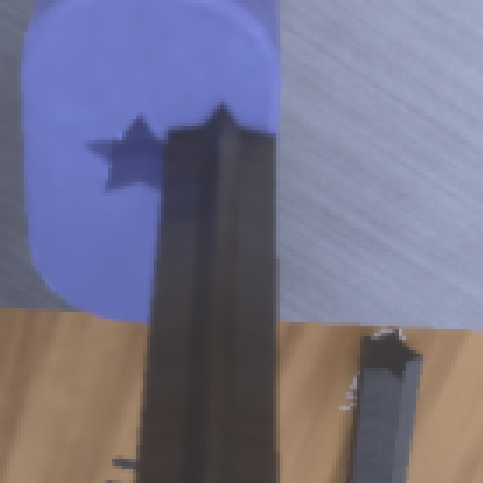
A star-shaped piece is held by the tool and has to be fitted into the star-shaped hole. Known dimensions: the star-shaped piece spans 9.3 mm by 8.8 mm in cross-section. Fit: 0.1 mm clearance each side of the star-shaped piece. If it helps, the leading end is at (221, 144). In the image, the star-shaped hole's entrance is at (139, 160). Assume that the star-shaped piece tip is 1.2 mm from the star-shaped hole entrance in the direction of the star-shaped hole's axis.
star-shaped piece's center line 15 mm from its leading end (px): (215, 285)
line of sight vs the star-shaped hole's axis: 44 deg
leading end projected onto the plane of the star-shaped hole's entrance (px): (221, 134)
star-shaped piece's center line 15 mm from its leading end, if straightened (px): (215, 286)
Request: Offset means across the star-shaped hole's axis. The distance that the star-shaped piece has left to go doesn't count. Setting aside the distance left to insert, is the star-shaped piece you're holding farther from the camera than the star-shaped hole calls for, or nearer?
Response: Nearer
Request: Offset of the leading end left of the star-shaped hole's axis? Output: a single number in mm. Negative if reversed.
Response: -6.9
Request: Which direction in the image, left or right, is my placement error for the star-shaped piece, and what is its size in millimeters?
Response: Right, 6.9 mm
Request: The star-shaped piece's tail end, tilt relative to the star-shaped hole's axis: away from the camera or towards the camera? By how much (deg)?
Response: towards, 1 deg
